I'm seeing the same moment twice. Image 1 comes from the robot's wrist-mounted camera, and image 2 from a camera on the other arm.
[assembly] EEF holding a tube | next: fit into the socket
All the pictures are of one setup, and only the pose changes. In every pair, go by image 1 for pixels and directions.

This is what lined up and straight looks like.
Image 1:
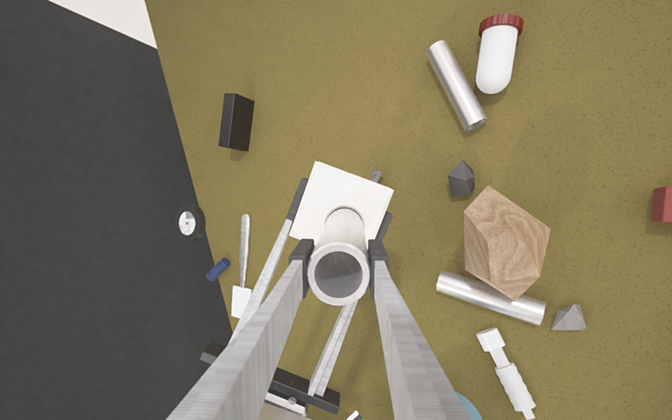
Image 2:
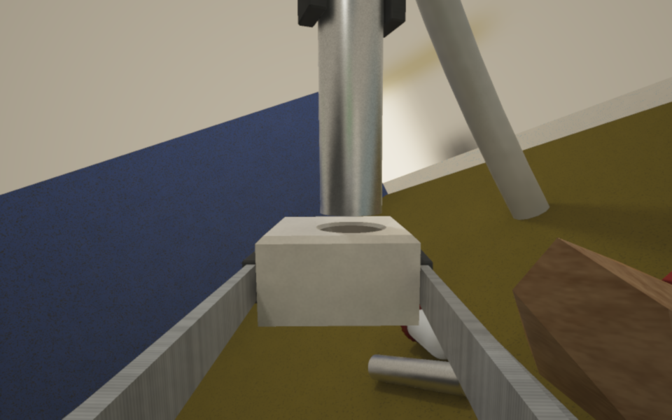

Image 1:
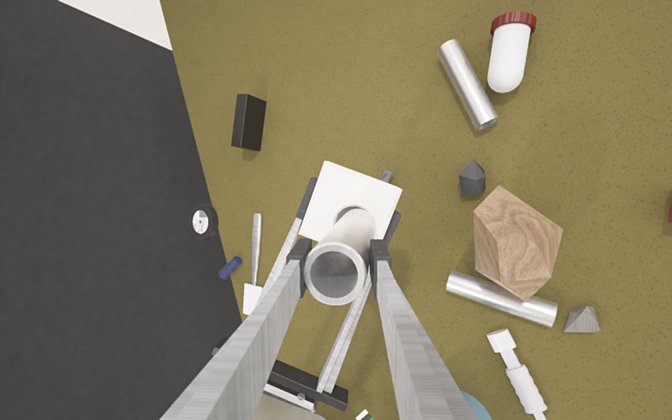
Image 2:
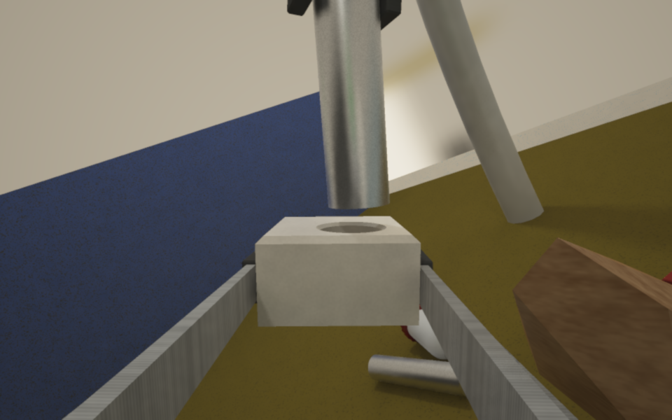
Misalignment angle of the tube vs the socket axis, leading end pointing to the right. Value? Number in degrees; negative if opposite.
4
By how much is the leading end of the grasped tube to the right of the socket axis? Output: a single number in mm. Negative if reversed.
3
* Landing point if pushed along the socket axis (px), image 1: x=358, y=224

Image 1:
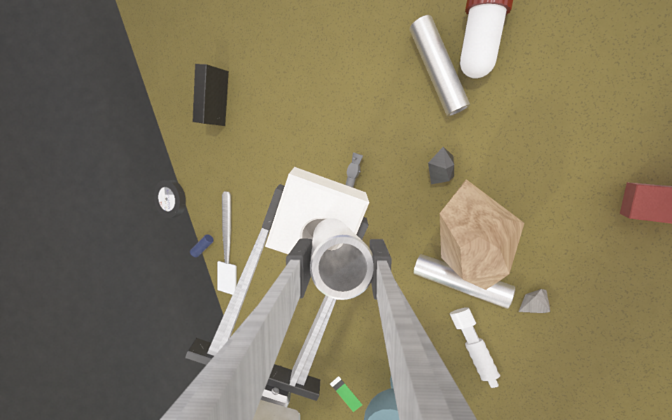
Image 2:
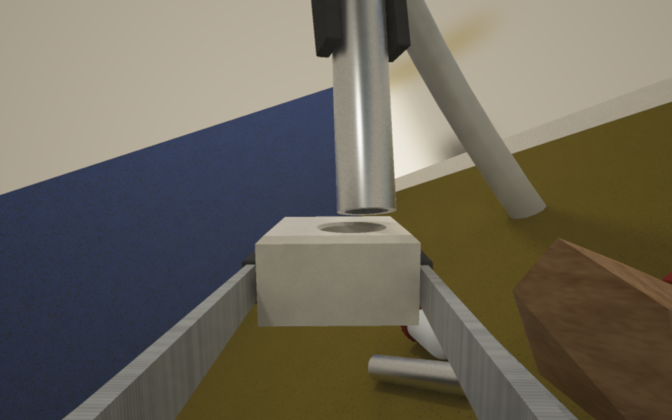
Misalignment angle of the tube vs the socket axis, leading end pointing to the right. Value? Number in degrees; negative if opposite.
-2
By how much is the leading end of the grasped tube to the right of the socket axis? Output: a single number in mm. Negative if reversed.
6
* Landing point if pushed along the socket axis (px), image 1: x=331, y=233
